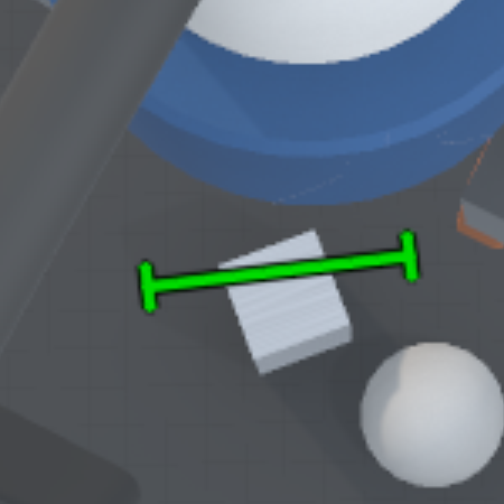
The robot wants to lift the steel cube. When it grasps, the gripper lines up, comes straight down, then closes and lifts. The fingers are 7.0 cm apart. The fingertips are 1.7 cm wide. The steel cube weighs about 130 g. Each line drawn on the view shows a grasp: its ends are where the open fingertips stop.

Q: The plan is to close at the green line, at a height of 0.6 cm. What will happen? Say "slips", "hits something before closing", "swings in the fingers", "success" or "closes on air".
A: success
